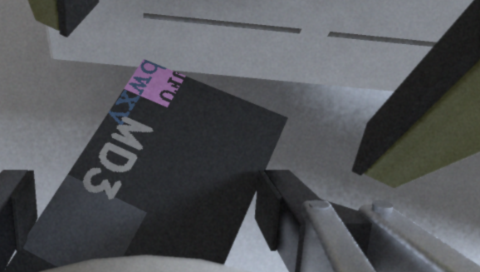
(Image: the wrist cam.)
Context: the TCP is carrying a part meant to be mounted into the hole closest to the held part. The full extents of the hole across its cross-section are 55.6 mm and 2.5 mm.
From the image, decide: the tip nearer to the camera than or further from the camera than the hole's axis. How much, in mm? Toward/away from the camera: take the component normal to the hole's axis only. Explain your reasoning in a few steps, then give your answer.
Tip at (213, 87), hole at (222, 23)
Gap along the axis ≈ 21.1 mm
Pushed straight in, it lands at (213, 40)
Its miss has a component of 16.9 px further from the camera
Scale that way ≈ 1.97 px/mm
Offset = 16.9 / 1.97 = 8.6 mm
=> 8.6 mm further
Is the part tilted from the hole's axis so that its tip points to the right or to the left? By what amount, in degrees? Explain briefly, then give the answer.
Tip at (213, 87)
50 mm back along its center line: (147, 208)
If it were straight, that would be at (214, 225)
The difference has a component of 66.5 px to the left
At about 3.37 px/mm, that's 66.5 / 3.37 = 19.7 mm
Its rear end leans asin(19.7 / 50) = 23° that way, so its tip points to the right
=> 23° right
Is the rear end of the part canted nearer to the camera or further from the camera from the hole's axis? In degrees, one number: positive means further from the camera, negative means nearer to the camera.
-4
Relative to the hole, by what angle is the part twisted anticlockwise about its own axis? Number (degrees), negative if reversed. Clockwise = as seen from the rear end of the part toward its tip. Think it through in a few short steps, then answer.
Across its tip, its midline runs from (147, 60) to (284, 116)
Matched to the hole, that would run from (147, 57) to (282, 119)
So it's rolled about 4° anticlockwise
=> 4
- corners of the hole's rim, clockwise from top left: (143, 12), (302, 28), (299, 33), (143, 18)
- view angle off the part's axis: 54°
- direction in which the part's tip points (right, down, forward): [0.46, -0.78, 0.42]
